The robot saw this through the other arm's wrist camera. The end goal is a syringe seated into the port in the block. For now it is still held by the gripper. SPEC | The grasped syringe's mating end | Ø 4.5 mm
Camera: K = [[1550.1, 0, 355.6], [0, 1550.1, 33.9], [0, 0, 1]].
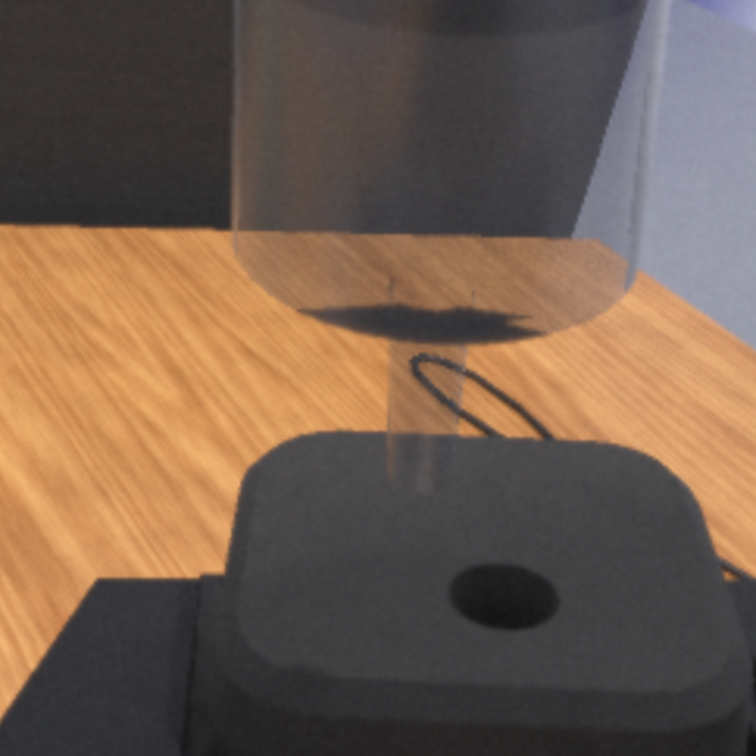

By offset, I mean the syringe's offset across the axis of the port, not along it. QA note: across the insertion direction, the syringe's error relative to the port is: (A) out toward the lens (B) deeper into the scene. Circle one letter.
A
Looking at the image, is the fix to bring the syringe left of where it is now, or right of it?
The fix is to bring it right.
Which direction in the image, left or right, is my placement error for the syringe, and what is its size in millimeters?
Left, 5.2 mm
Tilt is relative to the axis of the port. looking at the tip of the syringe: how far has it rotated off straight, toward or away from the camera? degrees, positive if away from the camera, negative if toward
+5°
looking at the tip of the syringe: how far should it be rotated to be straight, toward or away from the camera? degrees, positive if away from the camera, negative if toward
-5°
